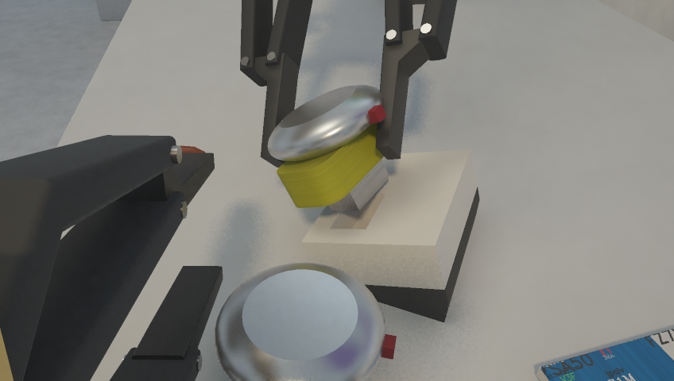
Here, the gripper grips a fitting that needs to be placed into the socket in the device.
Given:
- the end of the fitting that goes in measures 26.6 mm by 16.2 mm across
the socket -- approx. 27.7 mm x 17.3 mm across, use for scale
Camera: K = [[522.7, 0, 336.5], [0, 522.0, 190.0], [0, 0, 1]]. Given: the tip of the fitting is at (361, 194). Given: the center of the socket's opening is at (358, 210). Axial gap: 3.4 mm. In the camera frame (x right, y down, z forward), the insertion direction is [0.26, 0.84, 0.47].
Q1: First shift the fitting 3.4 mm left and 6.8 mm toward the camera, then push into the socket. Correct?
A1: No. Tilt the fitting's back end 9.8° right and 6.1° toward the camera, pivoting on its tip. Turn it 13.4° counterclockwise, as seen from its back end. Then make that move, and slide it straight in.

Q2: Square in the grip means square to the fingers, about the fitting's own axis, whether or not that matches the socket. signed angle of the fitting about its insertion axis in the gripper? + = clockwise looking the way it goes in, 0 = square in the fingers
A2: +15.7°

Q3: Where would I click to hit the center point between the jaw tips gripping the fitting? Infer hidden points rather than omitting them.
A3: (328, 157)

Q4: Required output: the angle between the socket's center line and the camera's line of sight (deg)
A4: 58.9°

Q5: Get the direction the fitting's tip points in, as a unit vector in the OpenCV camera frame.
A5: [0.43, 0.82, 0.37]

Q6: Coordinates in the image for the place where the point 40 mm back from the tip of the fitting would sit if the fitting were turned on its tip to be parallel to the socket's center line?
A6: (339, 115)

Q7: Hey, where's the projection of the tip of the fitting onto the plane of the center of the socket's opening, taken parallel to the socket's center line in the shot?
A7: (363, 201)
